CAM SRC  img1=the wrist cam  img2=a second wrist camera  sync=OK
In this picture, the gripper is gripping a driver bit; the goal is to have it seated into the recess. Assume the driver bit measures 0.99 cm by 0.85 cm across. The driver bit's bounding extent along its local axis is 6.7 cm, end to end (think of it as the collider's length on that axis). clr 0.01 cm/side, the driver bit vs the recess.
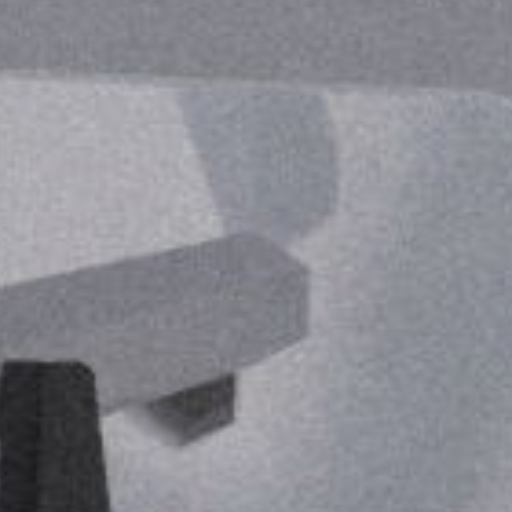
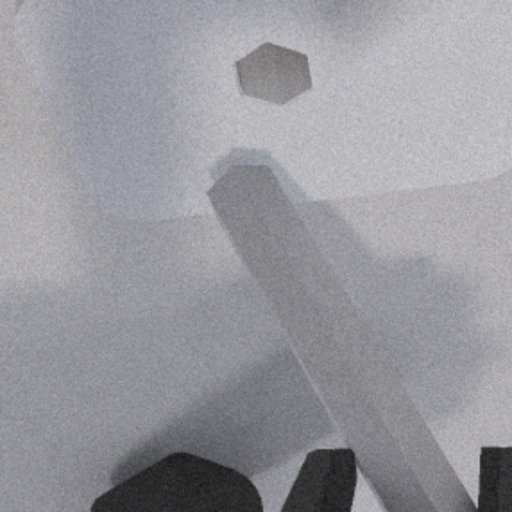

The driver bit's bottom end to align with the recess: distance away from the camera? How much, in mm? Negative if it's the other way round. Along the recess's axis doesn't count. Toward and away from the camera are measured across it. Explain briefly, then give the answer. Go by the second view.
The second view: tip at (240, 188), recess at (274, 77)
The first view: tip at (258, 297), recess at (178, 387)
Let g be the gap along the axis, d the offset away from the second view's camera, and s the offset to the right in the second view
s ≈ -5.6 mm
In the second view it looks 13.0 mm out along the axis: 0.68 g + 0.73 d + 0.02 s = 13.0
In the first view it looks -8.7 mm out along the axis: 0.23 g - 0.88 d + 0.43 s = -8.7
Solving: g = 9.1 mm, d = 9.5 mm
=> -9.5
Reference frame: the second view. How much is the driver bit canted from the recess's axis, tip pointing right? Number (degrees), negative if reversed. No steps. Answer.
-19
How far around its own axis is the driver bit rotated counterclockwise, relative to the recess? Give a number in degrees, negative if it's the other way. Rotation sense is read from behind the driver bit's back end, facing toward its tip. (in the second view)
3
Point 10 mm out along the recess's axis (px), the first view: (160, 412)
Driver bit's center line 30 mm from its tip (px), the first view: (47, 356)
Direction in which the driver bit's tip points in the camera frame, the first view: [0.51, -0.18, 0.84]
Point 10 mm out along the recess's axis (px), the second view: (281, 137)
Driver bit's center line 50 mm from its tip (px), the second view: (421, 497)
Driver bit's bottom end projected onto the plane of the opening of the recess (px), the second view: (235, 135)
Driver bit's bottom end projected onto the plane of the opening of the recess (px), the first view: (269, 279)
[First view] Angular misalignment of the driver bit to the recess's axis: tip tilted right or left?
Right
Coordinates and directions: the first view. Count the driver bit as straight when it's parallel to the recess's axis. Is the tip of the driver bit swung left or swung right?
It's swung right.
